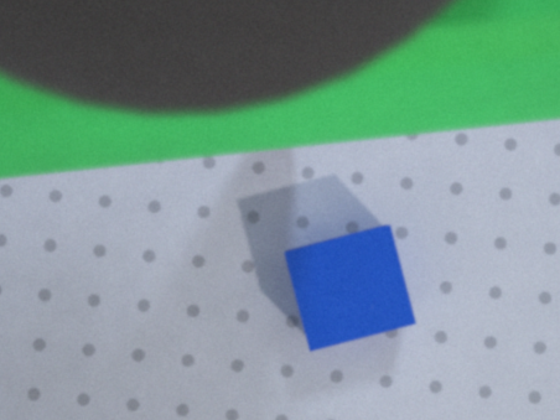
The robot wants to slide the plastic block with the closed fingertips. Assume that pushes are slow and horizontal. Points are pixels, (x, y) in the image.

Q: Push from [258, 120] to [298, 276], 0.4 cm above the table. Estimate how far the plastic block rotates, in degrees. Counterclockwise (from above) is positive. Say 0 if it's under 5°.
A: 24
